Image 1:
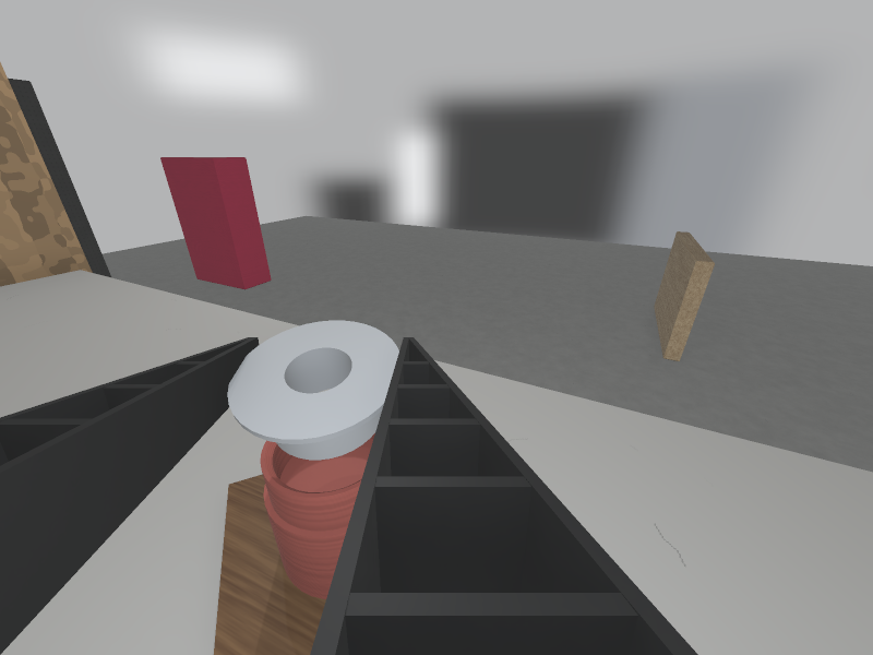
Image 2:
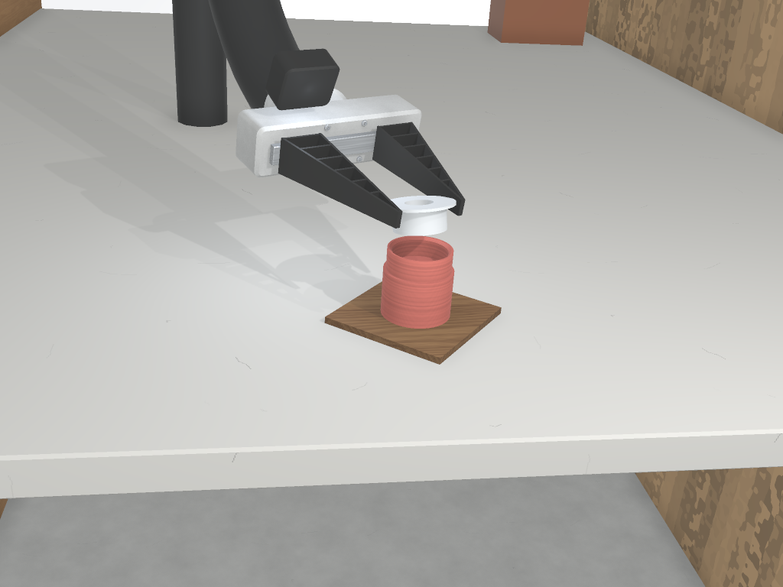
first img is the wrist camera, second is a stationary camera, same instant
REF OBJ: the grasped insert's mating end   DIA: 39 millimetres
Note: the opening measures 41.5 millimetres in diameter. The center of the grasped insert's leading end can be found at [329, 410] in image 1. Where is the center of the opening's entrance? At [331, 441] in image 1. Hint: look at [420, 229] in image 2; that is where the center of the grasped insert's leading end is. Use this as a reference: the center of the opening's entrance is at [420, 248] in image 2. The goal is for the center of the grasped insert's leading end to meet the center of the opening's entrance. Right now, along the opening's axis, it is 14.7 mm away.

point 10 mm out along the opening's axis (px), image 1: [327, 419]
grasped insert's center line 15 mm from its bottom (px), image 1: [321, 379]
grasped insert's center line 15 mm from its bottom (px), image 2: [419, 209]
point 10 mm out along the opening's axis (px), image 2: [421, 235]
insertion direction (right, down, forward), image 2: [-0.06, 0.90, 0.44]
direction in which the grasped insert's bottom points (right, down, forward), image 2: [0.05, 0.96, 0.28]
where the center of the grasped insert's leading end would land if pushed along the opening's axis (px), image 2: [418, 248]
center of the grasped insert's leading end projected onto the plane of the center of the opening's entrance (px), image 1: [334, 442]

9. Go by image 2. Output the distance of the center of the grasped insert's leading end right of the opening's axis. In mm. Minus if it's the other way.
-1.4

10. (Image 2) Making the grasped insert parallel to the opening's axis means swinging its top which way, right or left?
right

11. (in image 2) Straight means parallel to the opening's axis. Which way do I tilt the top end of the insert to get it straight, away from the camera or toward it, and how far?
Toward the camera, 9 degrees

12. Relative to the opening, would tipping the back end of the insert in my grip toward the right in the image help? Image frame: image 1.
Yes

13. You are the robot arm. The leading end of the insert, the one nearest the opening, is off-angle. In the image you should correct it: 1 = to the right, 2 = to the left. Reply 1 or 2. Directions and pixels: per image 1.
2
